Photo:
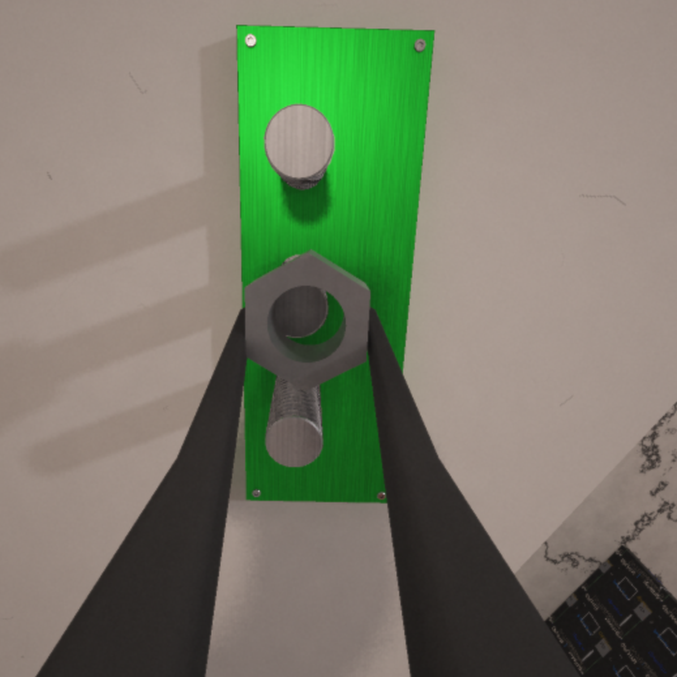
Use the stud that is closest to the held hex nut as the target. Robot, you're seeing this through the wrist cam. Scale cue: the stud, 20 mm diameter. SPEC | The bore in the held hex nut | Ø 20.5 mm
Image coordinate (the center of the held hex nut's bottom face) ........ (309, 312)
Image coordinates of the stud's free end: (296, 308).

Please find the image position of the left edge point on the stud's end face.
(266, 308)
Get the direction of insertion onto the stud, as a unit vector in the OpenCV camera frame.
[0.00, -0.28, 0.96]
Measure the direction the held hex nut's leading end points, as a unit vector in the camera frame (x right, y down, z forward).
[0.05, -0.25, 0.97]
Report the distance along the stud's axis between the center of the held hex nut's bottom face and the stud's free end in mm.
Unclear when looking along the axis: probably 0 to 12 mm. A look from the side would help.
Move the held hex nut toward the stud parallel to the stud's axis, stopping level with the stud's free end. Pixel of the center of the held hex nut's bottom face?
(309, 310)
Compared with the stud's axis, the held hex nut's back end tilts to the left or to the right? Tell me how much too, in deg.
3 deg left
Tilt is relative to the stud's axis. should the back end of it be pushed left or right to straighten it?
right
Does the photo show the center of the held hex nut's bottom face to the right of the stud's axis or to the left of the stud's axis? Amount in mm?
4 mm right
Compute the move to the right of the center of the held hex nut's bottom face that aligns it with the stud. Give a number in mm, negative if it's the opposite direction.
-4
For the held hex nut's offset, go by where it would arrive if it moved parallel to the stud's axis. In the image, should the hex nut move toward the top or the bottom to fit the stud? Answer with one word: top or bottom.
top
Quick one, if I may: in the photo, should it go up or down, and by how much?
Up, 1 mm
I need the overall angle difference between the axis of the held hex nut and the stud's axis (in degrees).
4
